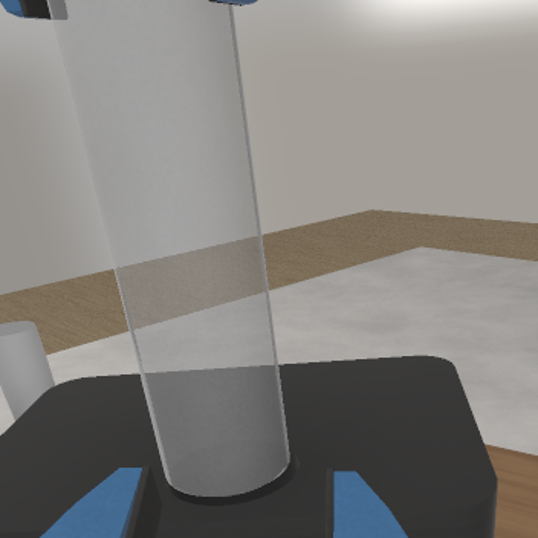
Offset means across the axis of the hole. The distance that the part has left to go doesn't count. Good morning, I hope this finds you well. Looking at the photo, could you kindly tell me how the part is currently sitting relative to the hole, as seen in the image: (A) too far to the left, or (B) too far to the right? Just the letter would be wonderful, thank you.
A

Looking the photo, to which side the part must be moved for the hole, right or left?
Right
